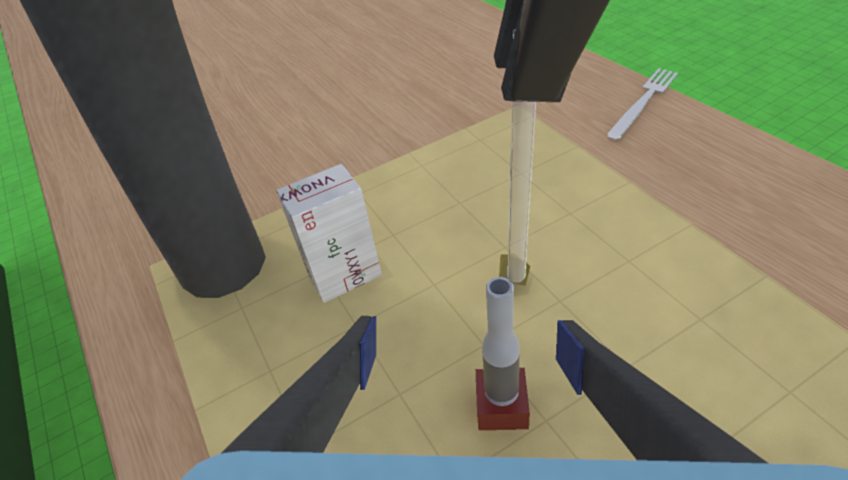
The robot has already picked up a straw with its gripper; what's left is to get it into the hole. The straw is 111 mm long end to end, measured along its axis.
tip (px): (516,275)
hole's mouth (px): (499,286)
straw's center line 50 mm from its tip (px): (519,191)
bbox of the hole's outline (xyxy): [489, 279, 509, 294]
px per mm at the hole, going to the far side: 1.8
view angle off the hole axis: 40 degrees
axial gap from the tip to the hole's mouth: 5.5 mm
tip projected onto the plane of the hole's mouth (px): (516,283)
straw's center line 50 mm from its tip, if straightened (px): (517,183)
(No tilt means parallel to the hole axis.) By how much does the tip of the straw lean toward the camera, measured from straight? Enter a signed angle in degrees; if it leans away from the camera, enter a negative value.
-5°
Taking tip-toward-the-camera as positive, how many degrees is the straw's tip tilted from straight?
-5 degrees
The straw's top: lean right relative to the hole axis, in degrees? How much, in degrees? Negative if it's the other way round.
1
